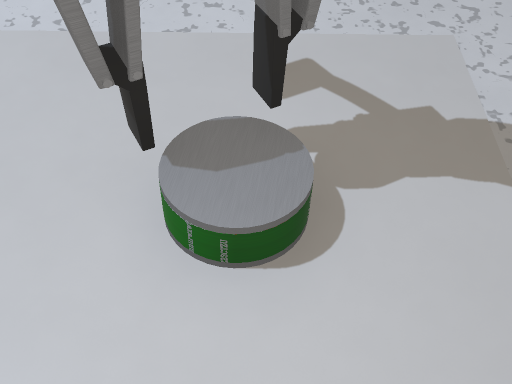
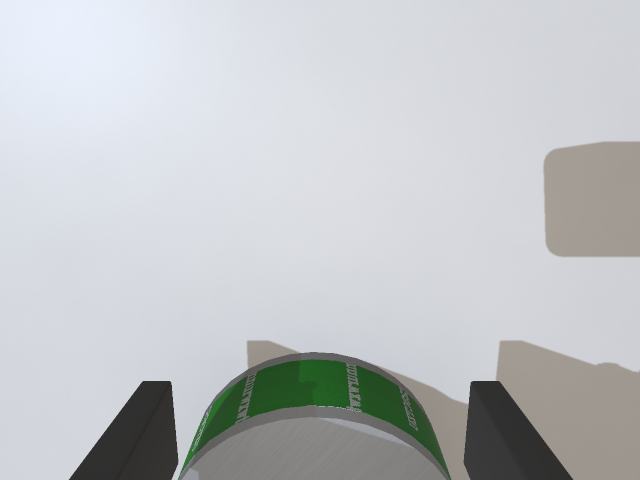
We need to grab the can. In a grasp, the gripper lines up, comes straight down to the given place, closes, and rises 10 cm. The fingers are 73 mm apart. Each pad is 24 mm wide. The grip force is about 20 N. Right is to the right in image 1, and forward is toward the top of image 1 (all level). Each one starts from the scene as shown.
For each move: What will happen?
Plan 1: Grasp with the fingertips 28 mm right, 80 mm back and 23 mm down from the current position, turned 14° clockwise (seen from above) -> It slips out as the fingers close.
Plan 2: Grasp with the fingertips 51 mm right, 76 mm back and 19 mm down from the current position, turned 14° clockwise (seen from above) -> A finger hits the can on the way in.
